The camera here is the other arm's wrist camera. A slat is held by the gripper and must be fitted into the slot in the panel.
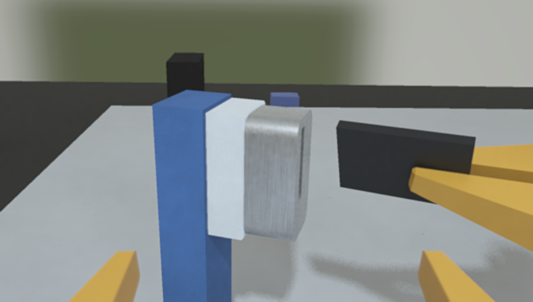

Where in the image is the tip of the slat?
(339, 155)
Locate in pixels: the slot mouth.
(301, 165)
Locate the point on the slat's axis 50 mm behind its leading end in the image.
(444, 171)
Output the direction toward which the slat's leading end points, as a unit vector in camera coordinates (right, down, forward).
[-0.91, -0.15, 0.38]
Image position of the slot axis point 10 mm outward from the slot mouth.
(320, 167)
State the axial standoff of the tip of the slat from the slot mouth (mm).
19 mm
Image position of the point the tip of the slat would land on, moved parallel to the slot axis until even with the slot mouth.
(302, 150)
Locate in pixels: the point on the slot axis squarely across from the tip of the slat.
(338, 169)
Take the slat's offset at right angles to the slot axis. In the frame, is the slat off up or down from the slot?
up
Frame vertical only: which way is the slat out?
Toward the top
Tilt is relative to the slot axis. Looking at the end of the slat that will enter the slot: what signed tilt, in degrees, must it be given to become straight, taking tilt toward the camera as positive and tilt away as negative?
7°
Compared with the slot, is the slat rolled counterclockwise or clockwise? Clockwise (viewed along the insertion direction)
counterclockwise
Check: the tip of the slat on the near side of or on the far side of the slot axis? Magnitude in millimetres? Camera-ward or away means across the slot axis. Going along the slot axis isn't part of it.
Can't tell exactly from this view: somewhere between 5 mm to the near side and 7 mm to the far side. I'd look again from closer, or from another side.
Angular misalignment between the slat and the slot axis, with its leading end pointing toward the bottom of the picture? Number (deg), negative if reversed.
-2
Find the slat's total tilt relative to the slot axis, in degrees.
7°
